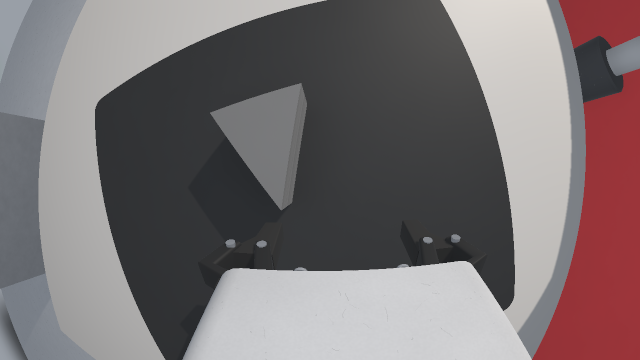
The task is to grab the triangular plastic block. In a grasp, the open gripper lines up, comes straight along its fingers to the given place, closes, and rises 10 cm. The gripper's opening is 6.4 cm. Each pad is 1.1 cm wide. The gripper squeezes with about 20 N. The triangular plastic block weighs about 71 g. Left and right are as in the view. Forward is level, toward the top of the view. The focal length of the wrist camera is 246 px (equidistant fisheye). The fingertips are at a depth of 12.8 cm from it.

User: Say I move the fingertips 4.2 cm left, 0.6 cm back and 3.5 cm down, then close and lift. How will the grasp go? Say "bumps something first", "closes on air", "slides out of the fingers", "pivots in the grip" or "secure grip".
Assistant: closes on air
